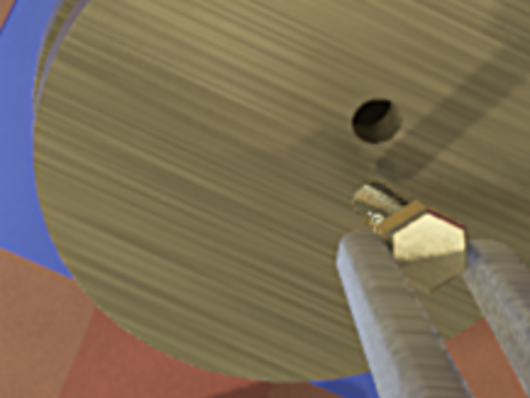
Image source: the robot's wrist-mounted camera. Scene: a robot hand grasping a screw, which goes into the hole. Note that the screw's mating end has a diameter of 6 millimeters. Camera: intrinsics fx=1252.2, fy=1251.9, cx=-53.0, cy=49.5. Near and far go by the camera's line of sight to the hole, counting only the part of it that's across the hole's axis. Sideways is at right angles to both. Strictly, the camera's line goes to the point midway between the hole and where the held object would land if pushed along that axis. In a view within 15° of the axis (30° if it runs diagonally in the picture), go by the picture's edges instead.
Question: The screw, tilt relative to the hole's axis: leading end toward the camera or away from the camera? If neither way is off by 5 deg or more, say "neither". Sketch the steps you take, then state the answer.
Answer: If it were straight, the screw would be seen about 31° from end-on
It's seen about 19° from end-on
Its back end leans 31 - 19 = 12° toward the camera, so its leading end points away from the camera
=> Away
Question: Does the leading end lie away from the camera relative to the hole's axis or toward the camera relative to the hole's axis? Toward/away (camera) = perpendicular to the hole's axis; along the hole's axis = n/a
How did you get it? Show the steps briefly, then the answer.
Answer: Leading end at (373, 201), hole at (376, 121)
Gap along the axis ≈ 4.4 mm
Pushed straight in, it lands at (366, 187)
Its miss has a component of 54.5 px away from the camera
Scale that way ≈ 6.25 px/mm
Offset = 54.5 / 6.25 = 8.7 mm
=> Away
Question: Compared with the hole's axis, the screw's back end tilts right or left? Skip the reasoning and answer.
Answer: Right
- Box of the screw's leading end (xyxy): [353, 181, 394, 221]
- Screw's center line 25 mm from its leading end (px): (426, 250)
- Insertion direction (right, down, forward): [0.07, -0.36, 0.93]
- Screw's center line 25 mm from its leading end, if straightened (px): (424, 297)
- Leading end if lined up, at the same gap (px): (384, 134)
